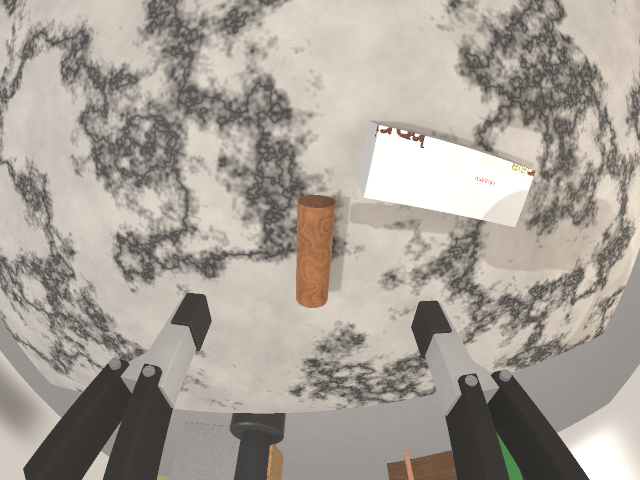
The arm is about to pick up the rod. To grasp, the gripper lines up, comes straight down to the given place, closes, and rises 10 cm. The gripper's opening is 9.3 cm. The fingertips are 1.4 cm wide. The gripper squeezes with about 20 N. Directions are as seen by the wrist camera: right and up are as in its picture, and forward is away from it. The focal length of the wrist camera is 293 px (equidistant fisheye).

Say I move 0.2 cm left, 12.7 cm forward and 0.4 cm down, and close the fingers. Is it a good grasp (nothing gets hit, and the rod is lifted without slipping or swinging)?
Yes.
